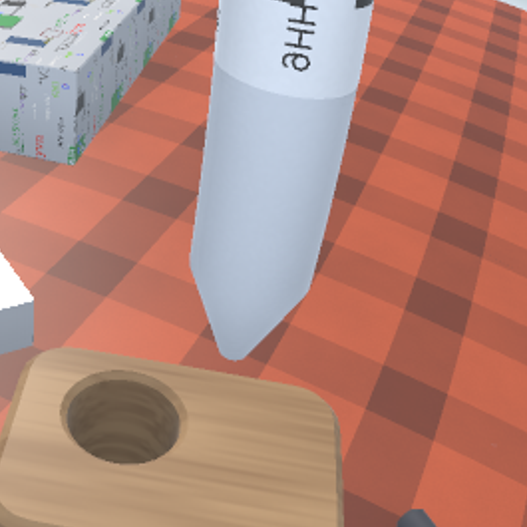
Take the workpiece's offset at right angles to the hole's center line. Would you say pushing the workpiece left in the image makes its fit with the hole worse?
No
